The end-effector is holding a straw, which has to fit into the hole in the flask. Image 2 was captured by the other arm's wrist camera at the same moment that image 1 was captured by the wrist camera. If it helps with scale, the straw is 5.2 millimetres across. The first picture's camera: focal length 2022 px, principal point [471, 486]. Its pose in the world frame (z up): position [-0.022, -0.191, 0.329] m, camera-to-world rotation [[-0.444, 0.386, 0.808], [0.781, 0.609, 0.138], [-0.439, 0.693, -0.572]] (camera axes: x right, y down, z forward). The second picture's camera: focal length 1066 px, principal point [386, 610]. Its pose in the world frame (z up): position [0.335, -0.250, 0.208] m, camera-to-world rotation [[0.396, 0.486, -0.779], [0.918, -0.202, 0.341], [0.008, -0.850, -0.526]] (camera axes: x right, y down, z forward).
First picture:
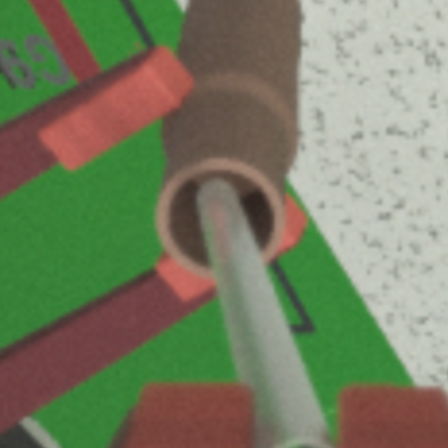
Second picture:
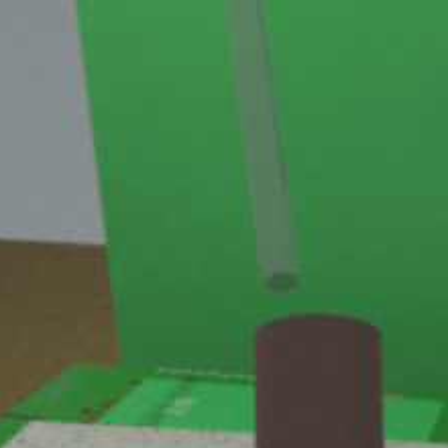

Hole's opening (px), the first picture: [220, 220]
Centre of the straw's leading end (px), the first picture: [217, 199]
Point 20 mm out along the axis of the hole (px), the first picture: [214, 274]
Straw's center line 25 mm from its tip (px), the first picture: [225, 227]
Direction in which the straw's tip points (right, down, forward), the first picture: [-0.16, -0.26, 0.95]
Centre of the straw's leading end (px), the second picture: [282, 282]
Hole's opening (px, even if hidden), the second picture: [318, 337]
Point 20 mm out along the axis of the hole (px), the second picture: [315, 197]
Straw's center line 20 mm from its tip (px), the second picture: [265, 163]
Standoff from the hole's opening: 9 mm
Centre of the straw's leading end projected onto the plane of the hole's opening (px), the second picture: [282, 347]
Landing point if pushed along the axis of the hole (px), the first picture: [219, 176]
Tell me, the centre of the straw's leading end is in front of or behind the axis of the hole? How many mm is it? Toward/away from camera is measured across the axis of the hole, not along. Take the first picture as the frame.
6 mm in front
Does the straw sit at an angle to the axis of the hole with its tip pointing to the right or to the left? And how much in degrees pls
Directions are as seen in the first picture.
3° left
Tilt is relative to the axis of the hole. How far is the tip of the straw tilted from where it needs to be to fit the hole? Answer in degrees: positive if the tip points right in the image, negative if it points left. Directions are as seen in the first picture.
-3°
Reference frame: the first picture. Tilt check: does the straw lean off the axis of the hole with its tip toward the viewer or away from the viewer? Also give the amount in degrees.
12° away
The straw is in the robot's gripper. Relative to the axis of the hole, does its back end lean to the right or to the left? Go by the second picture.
Left
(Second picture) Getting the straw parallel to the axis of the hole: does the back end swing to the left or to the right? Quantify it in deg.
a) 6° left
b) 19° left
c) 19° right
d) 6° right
d
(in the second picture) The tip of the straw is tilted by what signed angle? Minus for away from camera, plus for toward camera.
+11°
